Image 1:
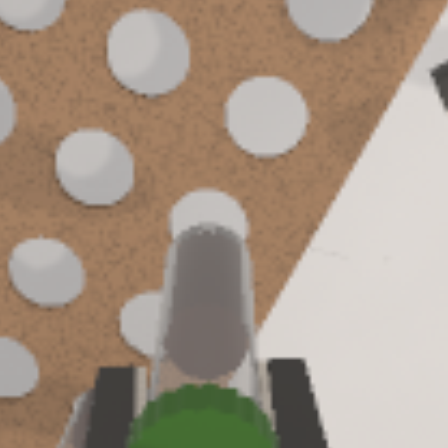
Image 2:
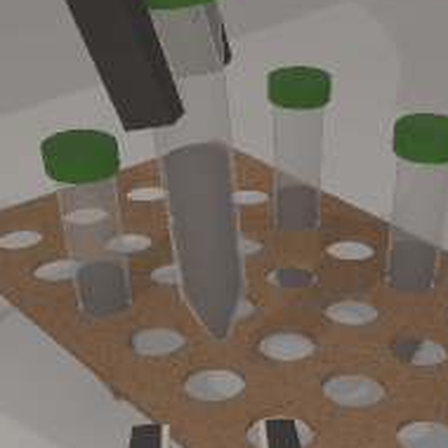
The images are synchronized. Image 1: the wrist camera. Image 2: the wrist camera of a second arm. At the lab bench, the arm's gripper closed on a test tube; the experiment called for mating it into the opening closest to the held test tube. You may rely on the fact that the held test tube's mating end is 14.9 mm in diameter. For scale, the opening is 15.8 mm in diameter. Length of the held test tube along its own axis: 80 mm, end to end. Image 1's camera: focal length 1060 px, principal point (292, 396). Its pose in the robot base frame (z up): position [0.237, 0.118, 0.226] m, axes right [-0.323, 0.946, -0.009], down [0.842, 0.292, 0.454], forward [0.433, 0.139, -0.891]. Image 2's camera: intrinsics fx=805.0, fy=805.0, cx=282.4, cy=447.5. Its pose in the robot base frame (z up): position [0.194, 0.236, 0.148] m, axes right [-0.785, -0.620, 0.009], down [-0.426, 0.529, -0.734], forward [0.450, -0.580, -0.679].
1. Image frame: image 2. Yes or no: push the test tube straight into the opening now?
No. Swing the test tube's rear end 4° right and 3° to the far side, pivoting on its leading end. Shift the test tube 2.1 mm left and 2.6 mm to the far side. Then slide it straight in.
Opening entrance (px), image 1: (208, 228)
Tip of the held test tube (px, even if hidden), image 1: (209, 236)
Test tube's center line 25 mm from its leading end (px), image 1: (207, 290)
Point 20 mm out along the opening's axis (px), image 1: (199, 262)
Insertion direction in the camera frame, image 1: [0.01, -0.45, 0.89]
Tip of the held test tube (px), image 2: (220, 338)
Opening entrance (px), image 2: (213, 380)
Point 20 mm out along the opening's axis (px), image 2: (209, 312)
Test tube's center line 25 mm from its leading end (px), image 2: (207, 245)
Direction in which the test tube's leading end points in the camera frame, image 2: [0.05, 0.70, 0.71]
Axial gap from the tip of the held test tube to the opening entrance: 14.4 mm
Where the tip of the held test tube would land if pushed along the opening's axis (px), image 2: (222, 386)
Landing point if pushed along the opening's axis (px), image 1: (215, 213)

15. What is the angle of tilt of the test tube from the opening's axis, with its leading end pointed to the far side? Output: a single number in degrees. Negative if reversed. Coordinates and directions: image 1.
-1

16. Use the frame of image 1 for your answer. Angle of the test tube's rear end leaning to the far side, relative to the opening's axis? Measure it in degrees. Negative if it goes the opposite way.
1

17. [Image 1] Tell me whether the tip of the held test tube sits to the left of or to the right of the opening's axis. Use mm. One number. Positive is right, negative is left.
0.6
